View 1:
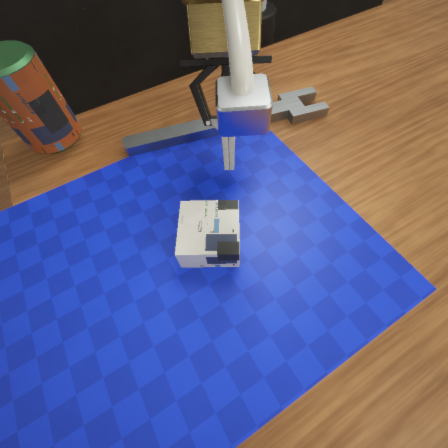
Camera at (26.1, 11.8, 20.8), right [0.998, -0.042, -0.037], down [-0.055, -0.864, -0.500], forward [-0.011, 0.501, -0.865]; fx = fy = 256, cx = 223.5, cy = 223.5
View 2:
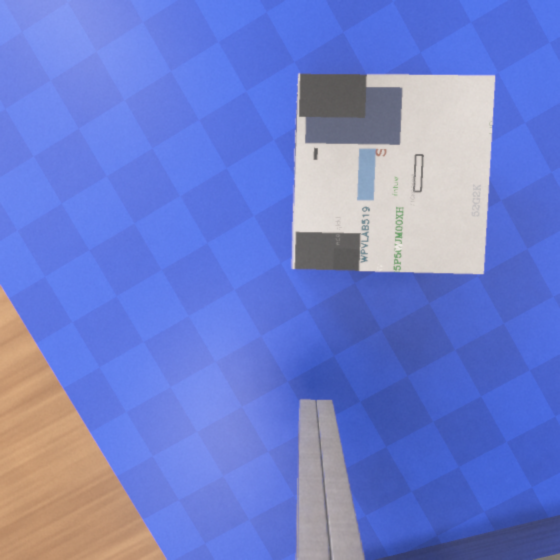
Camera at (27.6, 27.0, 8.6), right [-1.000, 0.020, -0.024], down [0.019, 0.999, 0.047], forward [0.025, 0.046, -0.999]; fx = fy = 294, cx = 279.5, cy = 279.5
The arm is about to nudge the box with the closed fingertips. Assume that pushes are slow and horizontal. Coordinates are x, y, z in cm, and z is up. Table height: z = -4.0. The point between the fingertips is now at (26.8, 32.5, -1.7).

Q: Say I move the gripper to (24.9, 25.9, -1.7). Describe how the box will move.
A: It slides along with almost no turn.
